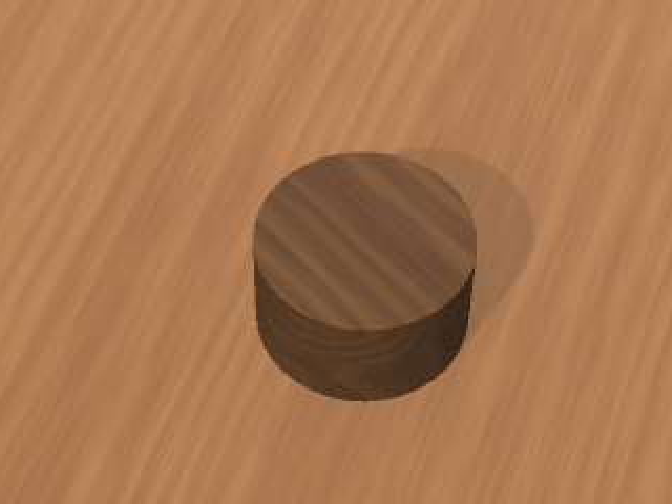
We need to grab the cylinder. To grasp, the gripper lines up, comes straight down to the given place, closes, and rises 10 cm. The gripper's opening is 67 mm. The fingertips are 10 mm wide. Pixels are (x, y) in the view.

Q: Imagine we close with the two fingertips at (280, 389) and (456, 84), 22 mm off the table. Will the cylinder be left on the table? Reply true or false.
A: true
